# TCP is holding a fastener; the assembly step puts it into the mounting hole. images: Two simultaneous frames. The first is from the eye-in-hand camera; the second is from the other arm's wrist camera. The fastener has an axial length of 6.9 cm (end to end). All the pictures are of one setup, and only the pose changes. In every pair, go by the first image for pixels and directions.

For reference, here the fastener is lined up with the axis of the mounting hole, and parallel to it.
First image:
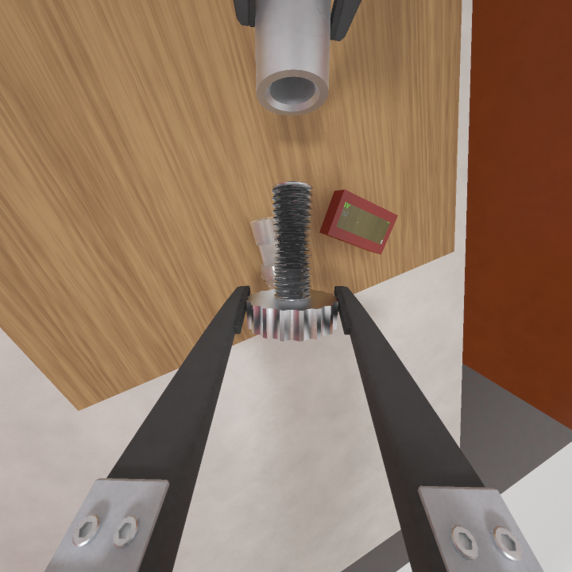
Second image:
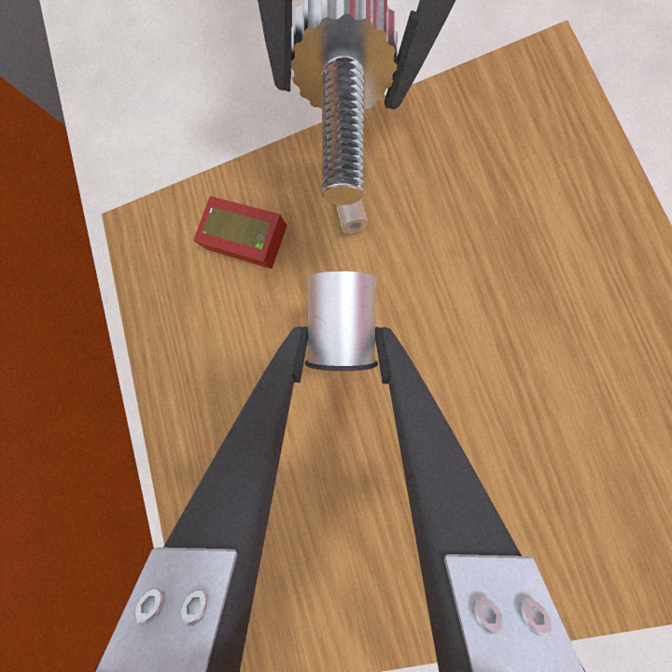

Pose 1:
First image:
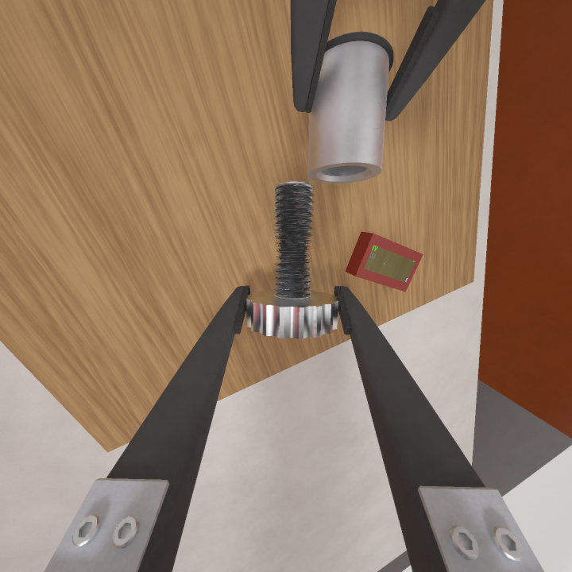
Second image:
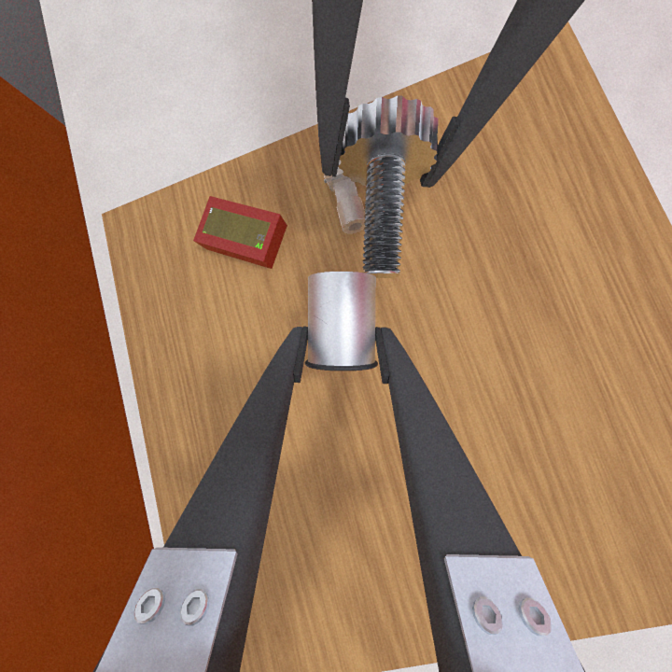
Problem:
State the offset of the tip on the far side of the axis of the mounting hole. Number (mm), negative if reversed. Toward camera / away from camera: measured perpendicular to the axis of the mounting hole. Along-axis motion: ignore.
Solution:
4.8
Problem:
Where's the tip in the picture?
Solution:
(294, 186)
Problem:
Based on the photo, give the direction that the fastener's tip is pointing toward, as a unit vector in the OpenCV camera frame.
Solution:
[0.02, -0.99, -0.15]

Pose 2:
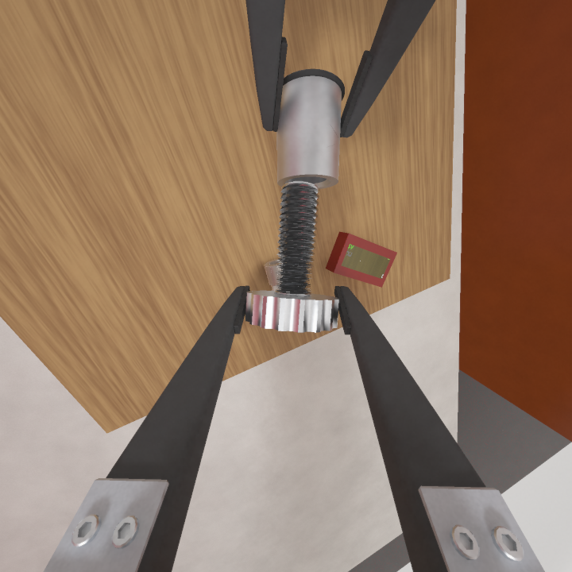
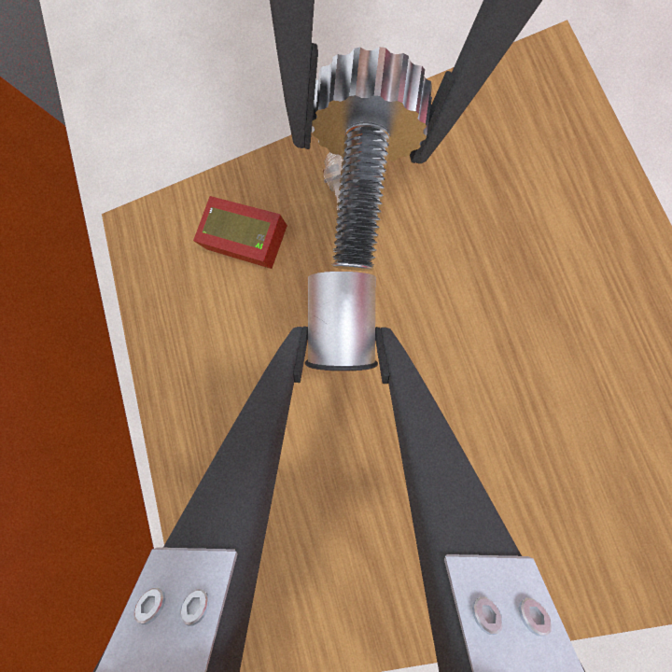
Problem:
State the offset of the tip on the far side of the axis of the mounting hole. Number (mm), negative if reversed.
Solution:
-5.2
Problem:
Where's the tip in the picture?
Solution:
(300, 188)
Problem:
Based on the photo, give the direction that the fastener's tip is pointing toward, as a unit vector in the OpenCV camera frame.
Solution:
[0.07, -1.00, -0.04]

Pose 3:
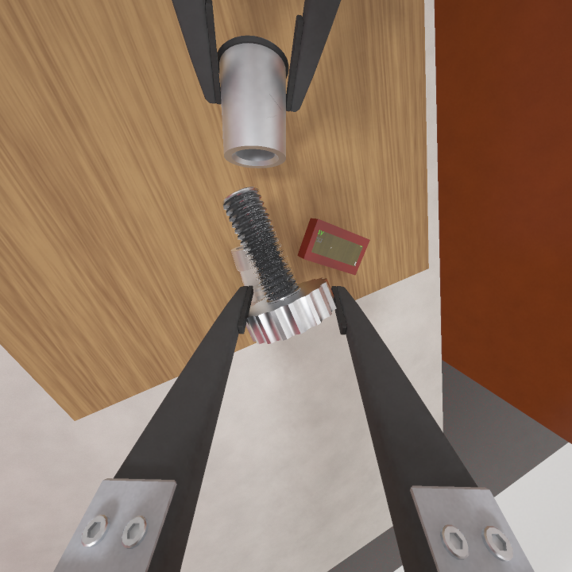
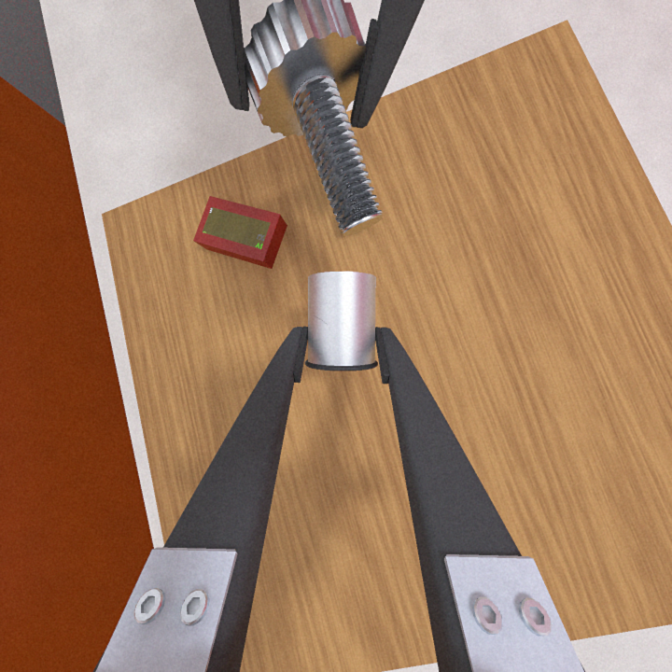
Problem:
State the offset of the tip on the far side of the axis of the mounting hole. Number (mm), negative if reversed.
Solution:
-9.5
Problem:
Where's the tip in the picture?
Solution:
(239, 196)
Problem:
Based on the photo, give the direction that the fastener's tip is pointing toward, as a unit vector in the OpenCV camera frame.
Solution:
[-0.40, -0.91, -0.13]
